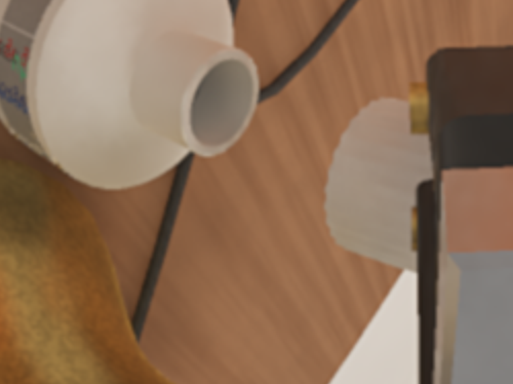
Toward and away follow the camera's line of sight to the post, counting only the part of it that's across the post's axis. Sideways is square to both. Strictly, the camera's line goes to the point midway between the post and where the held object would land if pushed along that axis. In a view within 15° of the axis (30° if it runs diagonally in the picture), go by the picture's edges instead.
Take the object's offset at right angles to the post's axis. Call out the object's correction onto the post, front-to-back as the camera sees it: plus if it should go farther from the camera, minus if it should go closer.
-6.3 mm
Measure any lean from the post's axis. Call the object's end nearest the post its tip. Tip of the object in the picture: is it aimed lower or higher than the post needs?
lower
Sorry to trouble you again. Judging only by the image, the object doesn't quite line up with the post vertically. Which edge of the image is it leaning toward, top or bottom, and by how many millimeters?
Bottom, 1.6 mm
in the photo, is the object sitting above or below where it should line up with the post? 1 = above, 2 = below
2
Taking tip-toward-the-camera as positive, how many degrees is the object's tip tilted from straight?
-4 degrees
